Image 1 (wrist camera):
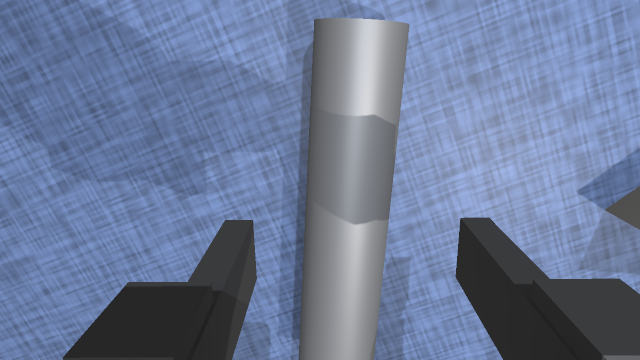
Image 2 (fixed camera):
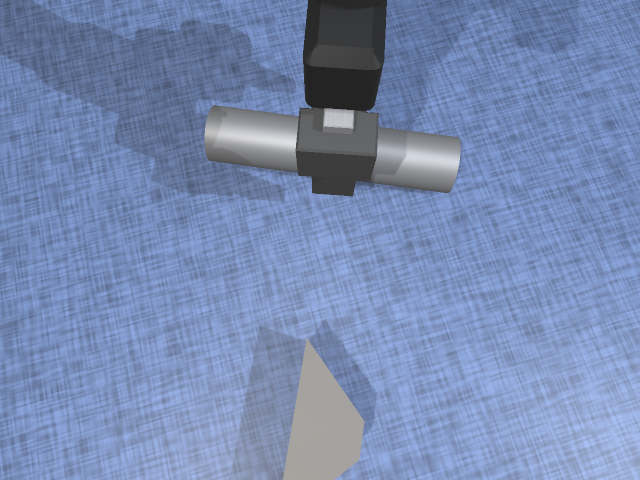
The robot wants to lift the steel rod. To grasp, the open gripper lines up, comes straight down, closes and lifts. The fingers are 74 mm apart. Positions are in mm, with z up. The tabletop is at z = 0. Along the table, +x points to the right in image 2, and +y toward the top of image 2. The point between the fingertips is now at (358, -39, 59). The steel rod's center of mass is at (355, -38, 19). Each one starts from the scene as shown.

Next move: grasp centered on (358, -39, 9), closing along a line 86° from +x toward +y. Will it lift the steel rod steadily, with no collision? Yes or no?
Yes

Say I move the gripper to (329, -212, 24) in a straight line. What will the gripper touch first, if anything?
The trapezoidal block

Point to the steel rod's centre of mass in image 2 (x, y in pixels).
(331, 149)

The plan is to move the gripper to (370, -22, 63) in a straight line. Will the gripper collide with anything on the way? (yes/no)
no

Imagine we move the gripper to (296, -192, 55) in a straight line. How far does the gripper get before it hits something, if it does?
All the way
